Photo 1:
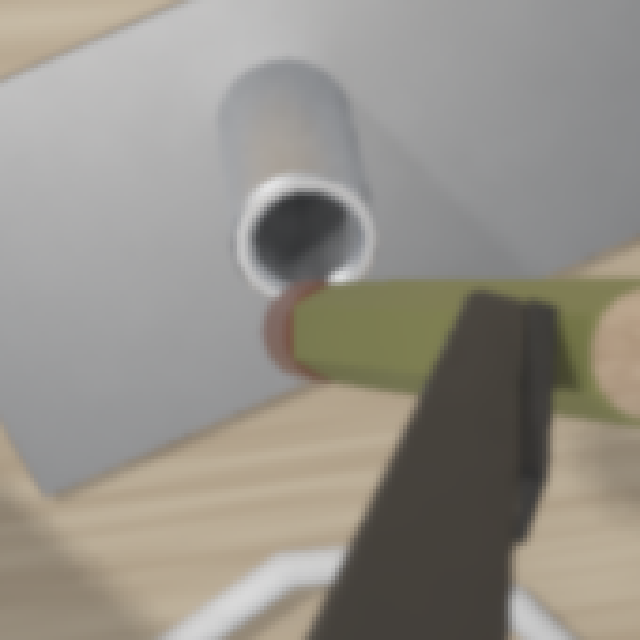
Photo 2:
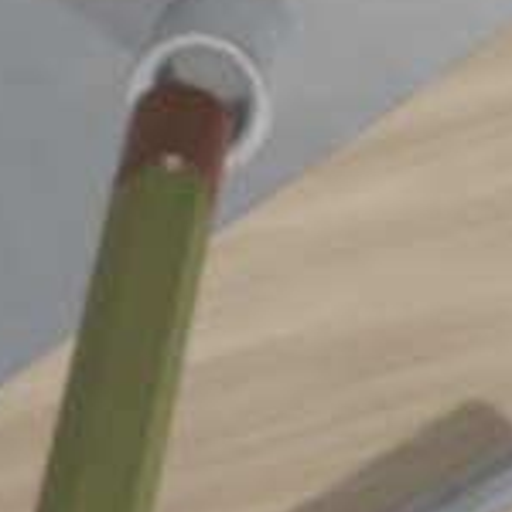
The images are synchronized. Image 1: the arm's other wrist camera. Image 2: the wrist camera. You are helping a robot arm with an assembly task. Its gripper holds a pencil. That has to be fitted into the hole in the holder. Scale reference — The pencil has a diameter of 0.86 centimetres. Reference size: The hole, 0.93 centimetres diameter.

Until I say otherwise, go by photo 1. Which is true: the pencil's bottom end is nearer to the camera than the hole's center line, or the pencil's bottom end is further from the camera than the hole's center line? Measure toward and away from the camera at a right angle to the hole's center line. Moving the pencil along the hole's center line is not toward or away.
Further
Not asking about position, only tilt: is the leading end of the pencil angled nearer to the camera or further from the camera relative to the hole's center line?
Further
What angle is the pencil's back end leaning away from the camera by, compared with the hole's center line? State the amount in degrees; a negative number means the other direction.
-24
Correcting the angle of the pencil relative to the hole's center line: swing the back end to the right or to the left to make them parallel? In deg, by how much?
12° left
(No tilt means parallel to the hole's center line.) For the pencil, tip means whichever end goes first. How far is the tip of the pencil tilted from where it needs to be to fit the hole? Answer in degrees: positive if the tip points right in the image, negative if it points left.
-12°
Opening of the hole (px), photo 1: x=305, y=241
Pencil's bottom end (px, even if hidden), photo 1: x=309, y=330
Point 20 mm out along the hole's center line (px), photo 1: x=323, y=343
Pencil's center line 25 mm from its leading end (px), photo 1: x=378, y=334
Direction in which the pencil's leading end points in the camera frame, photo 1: [-0.34, 0.05, 0.94]
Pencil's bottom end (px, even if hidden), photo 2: x=182, y=114
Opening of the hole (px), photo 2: x=196, y=105
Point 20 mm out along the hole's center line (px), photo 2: x=171, y=162
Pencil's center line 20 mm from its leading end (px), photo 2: x=145, y=282
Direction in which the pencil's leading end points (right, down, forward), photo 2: [0.17, -0.81, 0.57]
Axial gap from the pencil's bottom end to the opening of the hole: 13.2 mm
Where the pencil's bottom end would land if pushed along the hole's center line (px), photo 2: x=198, y=79
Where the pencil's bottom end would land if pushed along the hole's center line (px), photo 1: x=298, y=264
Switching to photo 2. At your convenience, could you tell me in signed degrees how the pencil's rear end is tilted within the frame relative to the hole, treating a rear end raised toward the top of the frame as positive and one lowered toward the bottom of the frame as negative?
-27°
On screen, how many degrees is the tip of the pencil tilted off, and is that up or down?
27°, up
